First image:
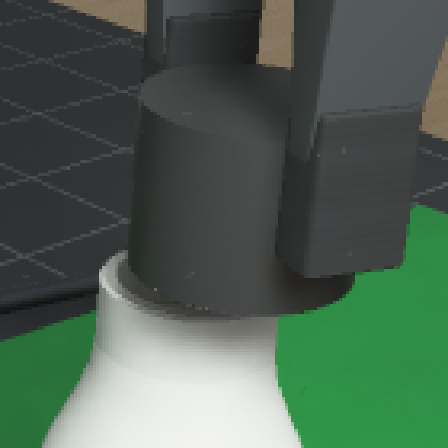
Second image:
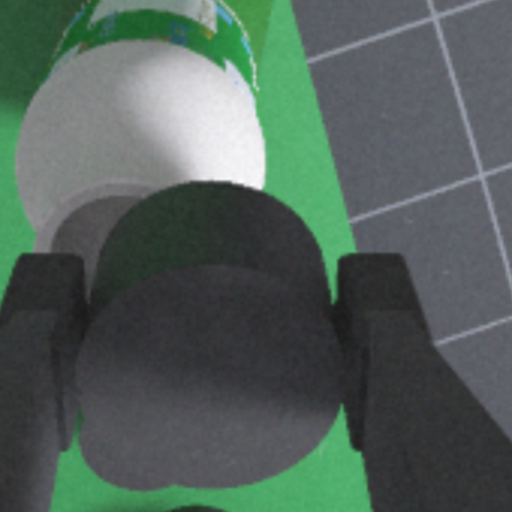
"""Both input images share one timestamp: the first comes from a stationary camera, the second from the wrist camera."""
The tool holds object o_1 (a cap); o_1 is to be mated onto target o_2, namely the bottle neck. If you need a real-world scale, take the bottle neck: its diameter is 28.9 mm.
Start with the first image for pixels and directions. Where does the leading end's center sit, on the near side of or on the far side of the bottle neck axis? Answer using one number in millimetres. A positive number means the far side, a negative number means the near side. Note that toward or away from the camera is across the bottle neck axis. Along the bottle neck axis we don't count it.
-11.3
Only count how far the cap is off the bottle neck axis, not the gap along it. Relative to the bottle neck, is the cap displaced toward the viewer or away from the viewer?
Toward the viewer
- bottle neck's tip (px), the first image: [191, 277]
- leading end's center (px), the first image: [240, 265]
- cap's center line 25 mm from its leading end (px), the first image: [255, 109]
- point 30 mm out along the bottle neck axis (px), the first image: [206, 98]
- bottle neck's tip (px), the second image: [123, 265]
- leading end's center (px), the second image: [210, 286]
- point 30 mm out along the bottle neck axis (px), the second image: [107, 370]
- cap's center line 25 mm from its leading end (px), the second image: [210, 378]
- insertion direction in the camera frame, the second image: [0.00, -0.34, 0.94]
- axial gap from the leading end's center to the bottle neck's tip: 7.9 mm
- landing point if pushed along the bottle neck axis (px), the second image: [210, 261]
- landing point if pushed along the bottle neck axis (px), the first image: [235, 313]
